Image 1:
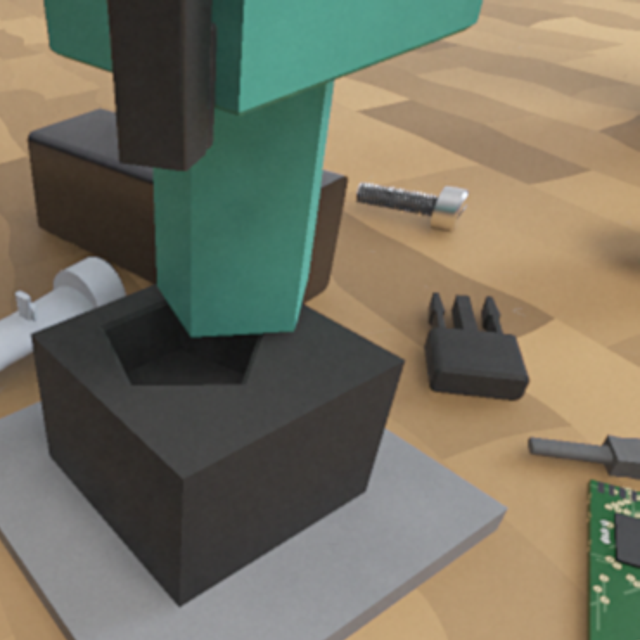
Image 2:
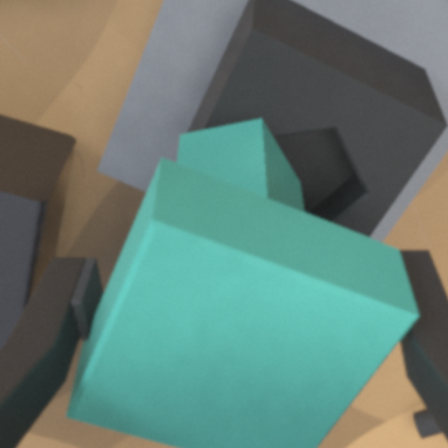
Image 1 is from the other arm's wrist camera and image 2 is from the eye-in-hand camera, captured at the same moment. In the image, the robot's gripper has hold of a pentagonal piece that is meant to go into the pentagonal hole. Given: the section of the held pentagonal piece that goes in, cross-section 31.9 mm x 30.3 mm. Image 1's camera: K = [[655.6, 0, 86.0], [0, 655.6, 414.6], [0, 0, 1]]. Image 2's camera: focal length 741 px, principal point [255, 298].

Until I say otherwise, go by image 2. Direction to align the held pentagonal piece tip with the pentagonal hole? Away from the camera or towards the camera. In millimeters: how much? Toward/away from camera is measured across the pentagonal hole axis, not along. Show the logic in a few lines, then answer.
Image 2: tip at [233, 176], pentagonal hole at [300, 185]
Image 1: tip at [234, 295], pentagonal hole at [183, 339]
Let g be the gap along the axis, d the offset away from image 2's camera, and s the offset to the right in image 2
s ≈ -16.9 mm
In image 2 it looks -3.1 mm out along the axis: 0.49 g + 0.87 d + 0.08 s = -3.1
In image 1 it looks 9.4 mm out along the axis: 0.82 g + 0.25 d - 0.51 s = 9.4
Solving: g = 1.9 mm, d = -3.1 mm
Answer: Away, 3.1 mm
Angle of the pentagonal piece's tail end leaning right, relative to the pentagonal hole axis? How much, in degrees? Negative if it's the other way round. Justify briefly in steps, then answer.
Tip at [233, 176]
50 mm back along its center line: [233, 303]
If it were straight, that would be at [219, 302]
The difference has a component of 13.7 px right
At about 5.15 px/mm, that's 13.7 / 5.15 = 2.7 mm
Its tail end leans asin(2.7 / 50) = 3° that way, so its tip points left
Answer: 3
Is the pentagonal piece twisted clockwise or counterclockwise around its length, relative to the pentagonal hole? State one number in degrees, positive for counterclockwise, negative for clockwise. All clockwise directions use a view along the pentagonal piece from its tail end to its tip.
1
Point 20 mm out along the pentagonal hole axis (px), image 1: [185, 247]
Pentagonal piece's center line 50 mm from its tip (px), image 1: [248, 27]
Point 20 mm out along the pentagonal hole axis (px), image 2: [302, 229]
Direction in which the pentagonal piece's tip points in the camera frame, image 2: [-0.02, -0.62, 0.78]
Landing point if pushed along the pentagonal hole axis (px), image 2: [233, 172]
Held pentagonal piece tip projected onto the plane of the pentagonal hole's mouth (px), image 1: [233, 303]
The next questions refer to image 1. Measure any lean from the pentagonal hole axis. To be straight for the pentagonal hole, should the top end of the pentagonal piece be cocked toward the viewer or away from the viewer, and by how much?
Away from the viewer, 3°
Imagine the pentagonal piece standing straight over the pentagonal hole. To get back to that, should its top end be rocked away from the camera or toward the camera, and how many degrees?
Away from the camera, 3 degrees.
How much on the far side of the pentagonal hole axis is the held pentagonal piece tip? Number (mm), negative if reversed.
14.1
